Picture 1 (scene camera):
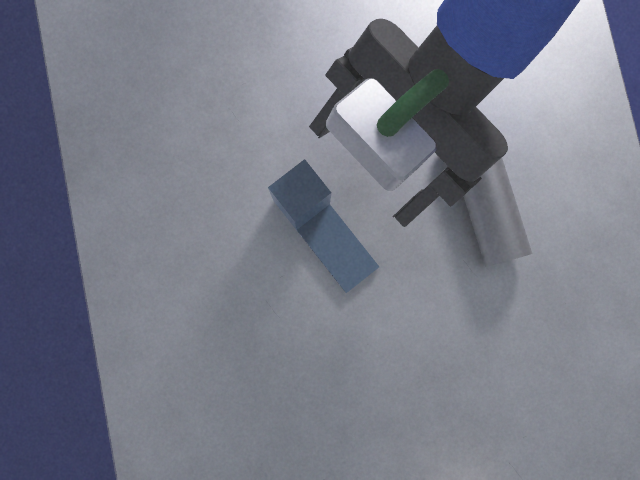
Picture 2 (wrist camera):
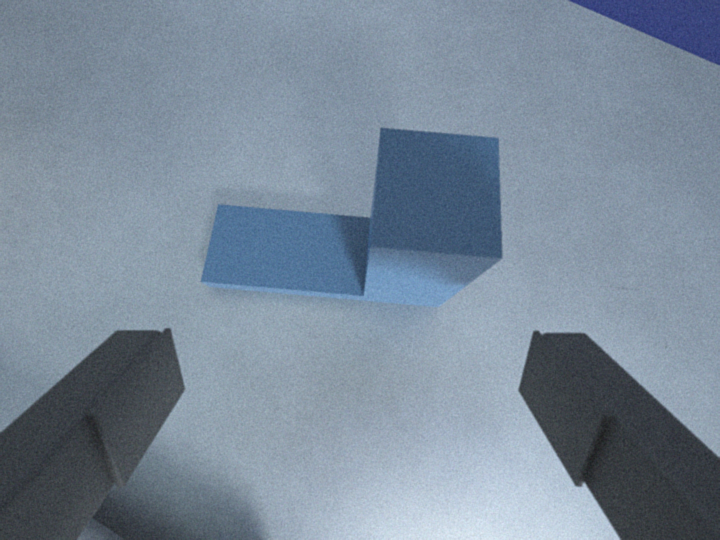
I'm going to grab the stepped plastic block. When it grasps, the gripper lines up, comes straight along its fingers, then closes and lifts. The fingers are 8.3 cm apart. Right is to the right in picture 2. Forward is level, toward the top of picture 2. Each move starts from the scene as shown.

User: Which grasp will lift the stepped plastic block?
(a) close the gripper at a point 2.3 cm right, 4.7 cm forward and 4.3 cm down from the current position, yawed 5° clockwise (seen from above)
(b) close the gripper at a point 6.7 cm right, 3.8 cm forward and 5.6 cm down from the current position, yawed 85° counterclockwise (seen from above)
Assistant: (a)
